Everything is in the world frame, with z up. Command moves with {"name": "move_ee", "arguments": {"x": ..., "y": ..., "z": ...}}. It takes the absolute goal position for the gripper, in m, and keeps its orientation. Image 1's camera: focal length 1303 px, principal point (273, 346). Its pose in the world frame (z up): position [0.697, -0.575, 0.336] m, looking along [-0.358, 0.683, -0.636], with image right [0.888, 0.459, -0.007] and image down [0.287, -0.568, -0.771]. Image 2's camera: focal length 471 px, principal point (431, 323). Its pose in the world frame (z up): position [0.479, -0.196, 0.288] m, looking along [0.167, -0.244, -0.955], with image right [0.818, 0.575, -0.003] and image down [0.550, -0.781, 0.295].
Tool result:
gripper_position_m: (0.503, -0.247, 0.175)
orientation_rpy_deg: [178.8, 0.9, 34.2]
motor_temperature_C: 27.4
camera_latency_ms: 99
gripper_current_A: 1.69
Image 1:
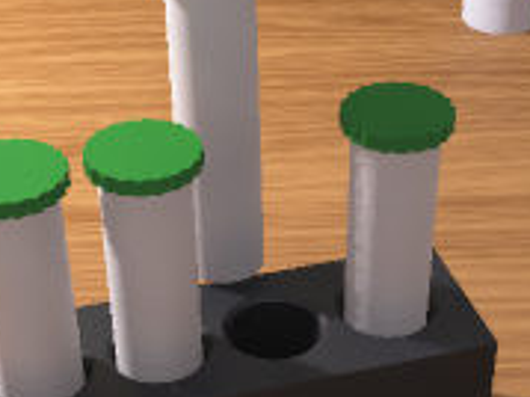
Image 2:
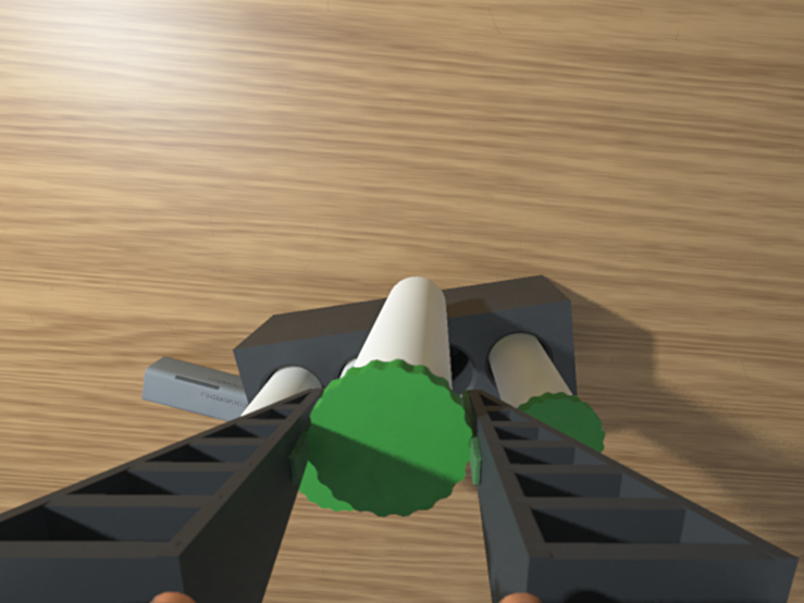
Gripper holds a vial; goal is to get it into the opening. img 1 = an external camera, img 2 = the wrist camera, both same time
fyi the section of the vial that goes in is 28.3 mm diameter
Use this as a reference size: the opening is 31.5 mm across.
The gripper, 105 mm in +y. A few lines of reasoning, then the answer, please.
Now at (0.503, -0.247, 0.175)
Move by (0.000, 0.105, 0.000)
x: 0.503 + 0.000 = 0.503
y: -0.247 + 0.105 = -0.142
z: 0.175 + 0.000 = 0.175
Final answer: {"name": "move_ee", "arguments": {"x": 0.503, "y": -0.142, "z": 0.175}}
